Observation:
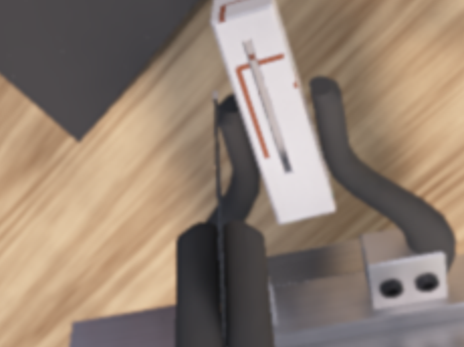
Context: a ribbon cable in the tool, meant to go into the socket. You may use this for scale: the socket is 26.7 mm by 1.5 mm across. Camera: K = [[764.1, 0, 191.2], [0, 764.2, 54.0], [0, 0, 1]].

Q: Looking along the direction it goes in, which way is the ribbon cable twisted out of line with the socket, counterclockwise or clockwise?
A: It's twisted 16° clockwise out of line.
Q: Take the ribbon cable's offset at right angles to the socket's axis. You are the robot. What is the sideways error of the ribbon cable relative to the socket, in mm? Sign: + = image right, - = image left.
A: -8 mm
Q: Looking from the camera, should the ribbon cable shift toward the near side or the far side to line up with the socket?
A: Near side
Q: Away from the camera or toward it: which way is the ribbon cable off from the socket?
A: away
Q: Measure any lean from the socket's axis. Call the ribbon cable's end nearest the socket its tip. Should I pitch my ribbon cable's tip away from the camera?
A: No.
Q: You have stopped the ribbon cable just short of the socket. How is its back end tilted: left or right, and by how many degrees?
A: Right, 3°
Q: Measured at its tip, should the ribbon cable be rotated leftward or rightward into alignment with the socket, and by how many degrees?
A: Rightward, 3°
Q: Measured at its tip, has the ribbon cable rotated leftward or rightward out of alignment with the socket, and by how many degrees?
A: Leftward, 3°
